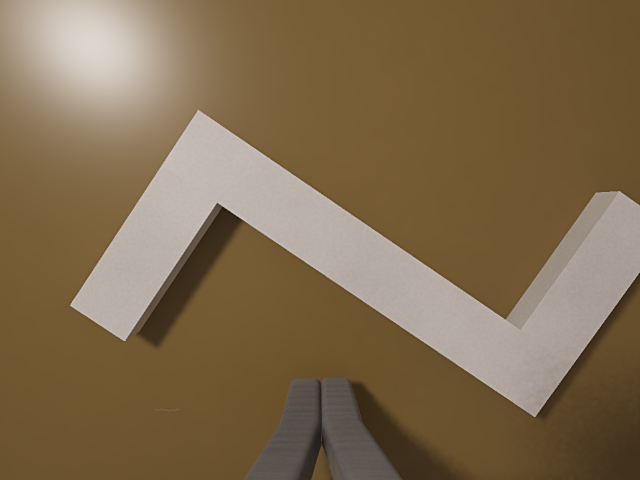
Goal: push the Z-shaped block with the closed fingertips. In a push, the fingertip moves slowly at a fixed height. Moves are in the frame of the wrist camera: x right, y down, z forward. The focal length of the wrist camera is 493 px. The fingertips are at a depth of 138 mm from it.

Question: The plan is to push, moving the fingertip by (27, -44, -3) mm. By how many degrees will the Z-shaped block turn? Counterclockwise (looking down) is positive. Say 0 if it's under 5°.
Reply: 21

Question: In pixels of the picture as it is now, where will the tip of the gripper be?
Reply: (418, 236)
